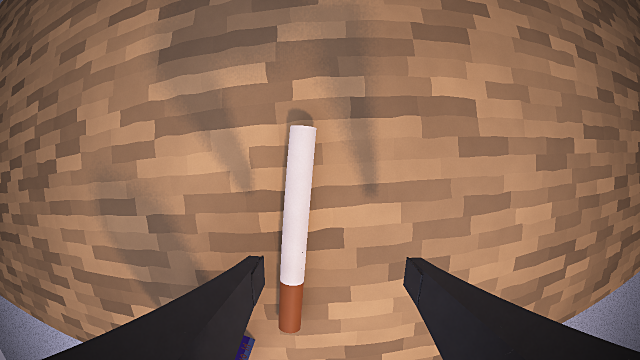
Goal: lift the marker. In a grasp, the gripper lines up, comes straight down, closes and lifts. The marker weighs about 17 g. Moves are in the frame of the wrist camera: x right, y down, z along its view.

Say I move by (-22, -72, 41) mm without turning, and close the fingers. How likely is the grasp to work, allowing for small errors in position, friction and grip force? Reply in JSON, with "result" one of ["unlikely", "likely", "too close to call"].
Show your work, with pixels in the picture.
Open fingertips: (244, 137) and (353, 139)
Their height above the table: 4 mm
Way in: clear.
The fingers overlap it by 12 mm from their tips.
Width at the pads: 15 mm
Once gripped, the pads press on it head-on.
Weight: about 17 g
Center of mass: (294, 238), 65 mm horizontally from the middle of where it's gripped
The pads can hold that.
Answer: {"result": "likely"}

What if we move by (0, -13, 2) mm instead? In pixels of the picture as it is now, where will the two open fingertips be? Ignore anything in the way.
(264, 243) and (405, 244)

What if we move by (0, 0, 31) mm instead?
(274, 253) and (388, 254)

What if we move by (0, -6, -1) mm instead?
(263, 259) and (405, 261)

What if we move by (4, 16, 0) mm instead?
(273, 298) and (409, 298)
